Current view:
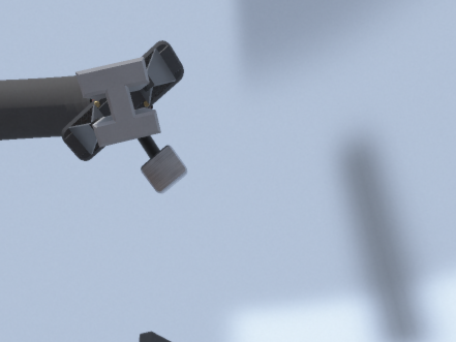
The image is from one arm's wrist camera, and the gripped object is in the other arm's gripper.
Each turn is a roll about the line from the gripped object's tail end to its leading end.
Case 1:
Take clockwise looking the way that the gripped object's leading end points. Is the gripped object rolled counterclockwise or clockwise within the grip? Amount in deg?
Counterclockwise, 25°
